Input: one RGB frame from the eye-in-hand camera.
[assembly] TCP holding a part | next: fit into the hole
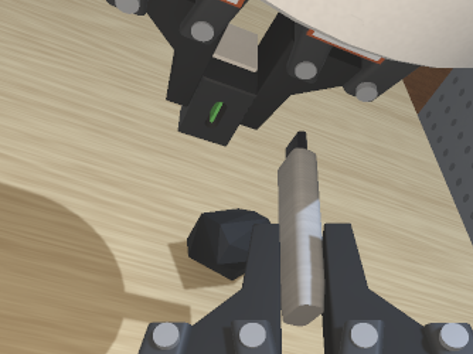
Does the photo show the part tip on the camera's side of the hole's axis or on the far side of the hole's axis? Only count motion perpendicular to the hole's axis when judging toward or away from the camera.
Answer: Far side

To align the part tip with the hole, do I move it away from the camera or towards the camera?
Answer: Towards

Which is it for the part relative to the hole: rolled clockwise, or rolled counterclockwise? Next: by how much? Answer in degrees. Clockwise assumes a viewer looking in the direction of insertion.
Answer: 0.0°

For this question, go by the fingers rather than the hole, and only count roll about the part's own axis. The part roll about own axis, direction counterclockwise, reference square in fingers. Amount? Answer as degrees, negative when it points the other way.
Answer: -26.2

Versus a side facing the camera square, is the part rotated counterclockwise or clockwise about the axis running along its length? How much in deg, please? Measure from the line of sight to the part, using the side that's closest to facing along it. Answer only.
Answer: Clockwise, 29.6°
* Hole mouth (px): (215, 115)
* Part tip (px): (295, 141)
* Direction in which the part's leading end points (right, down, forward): [0.03, -0.82, 0.57]
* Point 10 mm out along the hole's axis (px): (213, 146)

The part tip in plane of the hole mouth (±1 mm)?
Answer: Yes
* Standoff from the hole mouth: 0.5 mm
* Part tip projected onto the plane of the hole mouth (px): (295, 139)
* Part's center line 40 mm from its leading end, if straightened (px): (301, 282)
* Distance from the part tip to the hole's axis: 21.0 mm
